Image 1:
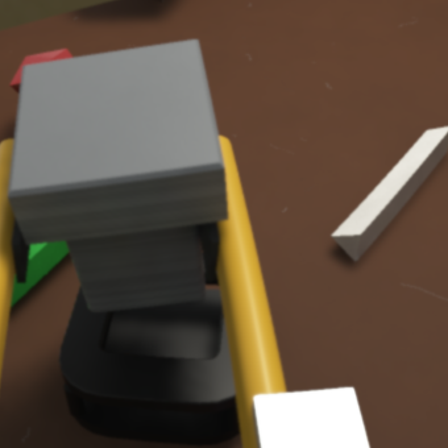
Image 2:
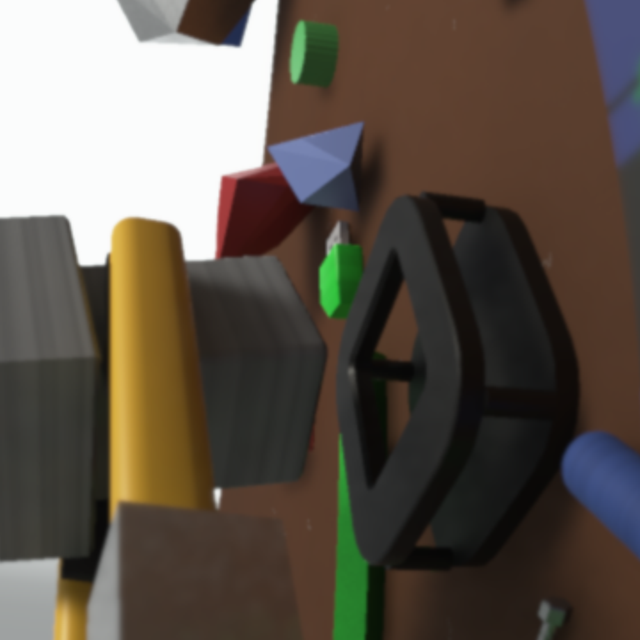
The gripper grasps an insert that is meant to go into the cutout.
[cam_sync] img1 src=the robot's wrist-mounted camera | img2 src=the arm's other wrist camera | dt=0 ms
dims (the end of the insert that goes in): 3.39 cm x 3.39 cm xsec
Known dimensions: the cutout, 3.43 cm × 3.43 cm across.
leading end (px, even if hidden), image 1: (144,261)
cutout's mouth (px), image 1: (165,311)
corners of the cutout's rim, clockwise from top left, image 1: (120,270), (224,275), (216,357), (99,349)
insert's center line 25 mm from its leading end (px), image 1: (133,207)
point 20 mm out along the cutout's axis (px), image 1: (162,265)
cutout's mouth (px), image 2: (382,369)
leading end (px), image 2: (291,367)
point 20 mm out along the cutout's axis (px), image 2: (285,360)
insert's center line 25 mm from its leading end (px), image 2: (169,375)
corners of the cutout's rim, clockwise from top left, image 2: (393,246), (426,376), (369,491), (348,363)
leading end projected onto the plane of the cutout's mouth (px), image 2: (371,373)
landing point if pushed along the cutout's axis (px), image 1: (148,300)

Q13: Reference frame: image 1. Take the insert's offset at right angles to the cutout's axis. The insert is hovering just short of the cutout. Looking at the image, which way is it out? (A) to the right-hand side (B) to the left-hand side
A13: B

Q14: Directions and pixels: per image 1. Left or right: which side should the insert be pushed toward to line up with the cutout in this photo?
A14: right

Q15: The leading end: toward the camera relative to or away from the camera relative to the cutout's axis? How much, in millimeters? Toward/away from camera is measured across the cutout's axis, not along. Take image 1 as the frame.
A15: 5.4 mm away

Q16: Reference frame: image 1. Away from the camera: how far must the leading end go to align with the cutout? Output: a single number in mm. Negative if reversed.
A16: -5.4

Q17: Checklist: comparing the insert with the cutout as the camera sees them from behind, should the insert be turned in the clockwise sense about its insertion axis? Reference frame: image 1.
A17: Yes

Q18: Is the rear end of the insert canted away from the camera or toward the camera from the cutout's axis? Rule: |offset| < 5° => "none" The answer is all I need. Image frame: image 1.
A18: toward

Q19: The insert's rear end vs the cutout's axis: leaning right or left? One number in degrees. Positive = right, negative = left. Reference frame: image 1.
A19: -4

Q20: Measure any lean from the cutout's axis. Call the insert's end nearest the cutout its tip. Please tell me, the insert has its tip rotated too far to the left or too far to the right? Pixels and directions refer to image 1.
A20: Too far to the right.

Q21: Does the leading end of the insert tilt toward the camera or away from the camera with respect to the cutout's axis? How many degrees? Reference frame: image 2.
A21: 5° away

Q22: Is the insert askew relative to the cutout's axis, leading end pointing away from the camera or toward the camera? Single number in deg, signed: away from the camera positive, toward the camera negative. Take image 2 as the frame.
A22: 5
